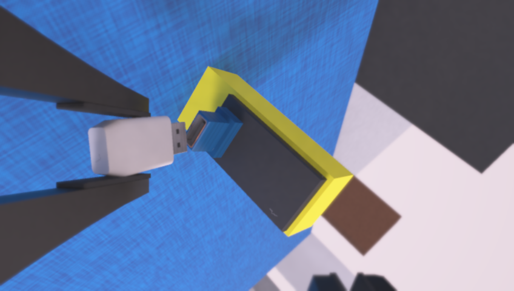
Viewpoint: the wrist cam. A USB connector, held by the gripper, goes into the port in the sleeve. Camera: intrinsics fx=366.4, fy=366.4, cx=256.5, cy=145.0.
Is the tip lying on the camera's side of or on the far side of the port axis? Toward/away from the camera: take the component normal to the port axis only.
far side

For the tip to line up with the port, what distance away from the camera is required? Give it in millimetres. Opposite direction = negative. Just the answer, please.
-3.9

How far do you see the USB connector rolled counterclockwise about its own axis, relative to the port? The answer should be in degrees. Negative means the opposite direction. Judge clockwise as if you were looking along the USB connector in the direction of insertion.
39

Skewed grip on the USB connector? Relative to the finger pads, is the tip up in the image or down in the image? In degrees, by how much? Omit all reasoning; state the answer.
7 deg up

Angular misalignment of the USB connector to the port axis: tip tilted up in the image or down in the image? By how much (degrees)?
7 deg up

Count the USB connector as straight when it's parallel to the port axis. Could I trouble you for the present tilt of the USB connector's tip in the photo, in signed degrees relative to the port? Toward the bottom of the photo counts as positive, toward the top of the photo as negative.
-7°

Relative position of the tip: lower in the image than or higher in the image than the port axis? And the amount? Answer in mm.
2.6 mm lower

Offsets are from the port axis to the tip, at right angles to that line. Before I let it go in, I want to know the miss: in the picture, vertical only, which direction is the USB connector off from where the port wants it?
Down

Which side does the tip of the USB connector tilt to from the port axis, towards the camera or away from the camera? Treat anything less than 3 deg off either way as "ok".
away

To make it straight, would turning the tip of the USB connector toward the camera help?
Yes

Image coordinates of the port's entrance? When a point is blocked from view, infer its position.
(195, 131)

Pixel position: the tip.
(182, 136)

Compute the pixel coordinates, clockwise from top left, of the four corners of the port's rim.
(198, 114), (206, 122), (191, 147), (184, 139)

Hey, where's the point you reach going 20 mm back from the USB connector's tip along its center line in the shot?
(148, 142)

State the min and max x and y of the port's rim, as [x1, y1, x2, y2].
[184, 114, 206, 147]

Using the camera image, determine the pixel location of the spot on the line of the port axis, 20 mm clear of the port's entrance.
(157, 128)

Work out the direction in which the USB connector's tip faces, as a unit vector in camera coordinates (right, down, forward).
[0.40, -0.12, 0.91]

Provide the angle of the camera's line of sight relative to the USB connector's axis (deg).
36

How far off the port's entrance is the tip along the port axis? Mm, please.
3.2 mm

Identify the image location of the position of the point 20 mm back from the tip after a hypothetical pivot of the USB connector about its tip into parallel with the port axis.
(142, 135)

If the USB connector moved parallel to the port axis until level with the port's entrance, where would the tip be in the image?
(187, 137)
